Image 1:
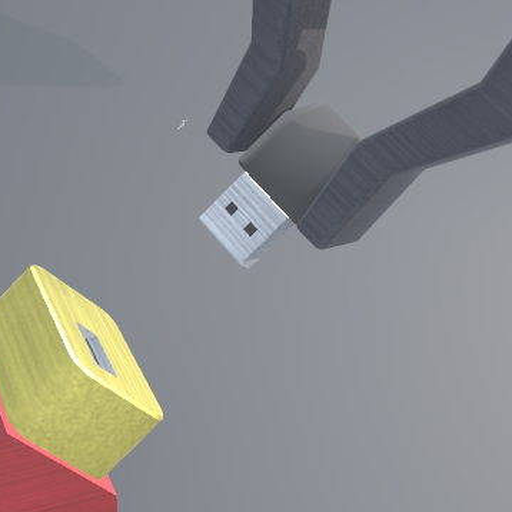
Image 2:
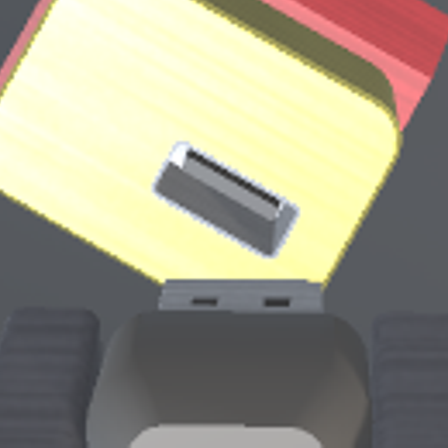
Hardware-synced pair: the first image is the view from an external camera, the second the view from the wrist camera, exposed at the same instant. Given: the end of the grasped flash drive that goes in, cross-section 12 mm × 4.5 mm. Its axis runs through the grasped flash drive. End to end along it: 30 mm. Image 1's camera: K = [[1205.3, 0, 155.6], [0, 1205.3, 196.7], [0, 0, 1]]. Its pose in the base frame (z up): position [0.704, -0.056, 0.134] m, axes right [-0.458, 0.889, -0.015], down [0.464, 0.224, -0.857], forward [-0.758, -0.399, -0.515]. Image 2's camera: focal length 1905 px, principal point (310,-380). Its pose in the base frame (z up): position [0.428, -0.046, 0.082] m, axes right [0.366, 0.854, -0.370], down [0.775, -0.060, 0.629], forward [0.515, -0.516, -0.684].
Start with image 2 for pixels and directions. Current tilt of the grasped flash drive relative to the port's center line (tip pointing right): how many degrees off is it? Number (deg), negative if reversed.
-0.2
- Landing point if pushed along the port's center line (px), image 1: (105,361)
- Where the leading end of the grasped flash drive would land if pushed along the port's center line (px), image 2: (256,199)

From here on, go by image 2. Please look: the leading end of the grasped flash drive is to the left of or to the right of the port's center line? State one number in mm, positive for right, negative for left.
+2.8

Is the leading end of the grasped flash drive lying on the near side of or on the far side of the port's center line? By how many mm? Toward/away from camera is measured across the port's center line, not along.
Near side, 0.5 mm
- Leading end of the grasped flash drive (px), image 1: (222,244)
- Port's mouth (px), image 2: (225,200)
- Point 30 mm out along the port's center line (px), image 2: (205,309)
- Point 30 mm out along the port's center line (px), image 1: (212,232)

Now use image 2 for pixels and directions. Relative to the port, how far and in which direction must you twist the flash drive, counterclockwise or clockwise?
Twist it 28.8° clockwise.

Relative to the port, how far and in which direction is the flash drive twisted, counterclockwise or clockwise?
It's twisted 28.8° counterclockwise.
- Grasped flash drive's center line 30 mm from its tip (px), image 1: (345,123)
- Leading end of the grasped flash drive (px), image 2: (243,308)

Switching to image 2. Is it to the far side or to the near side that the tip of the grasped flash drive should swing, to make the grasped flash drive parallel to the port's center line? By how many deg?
Near side, 0.7°
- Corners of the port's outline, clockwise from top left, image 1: (77,323), (95,335), (115,376), (97,364)
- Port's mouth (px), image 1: (96,349)

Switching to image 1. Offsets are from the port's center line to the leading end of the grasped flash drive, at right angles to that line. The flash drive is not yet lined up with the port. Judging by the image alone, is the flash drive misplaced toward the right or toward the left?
Toward the right

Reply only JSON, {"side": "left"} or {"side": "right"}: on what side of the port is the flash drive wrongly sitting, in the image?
{"side": "right"}
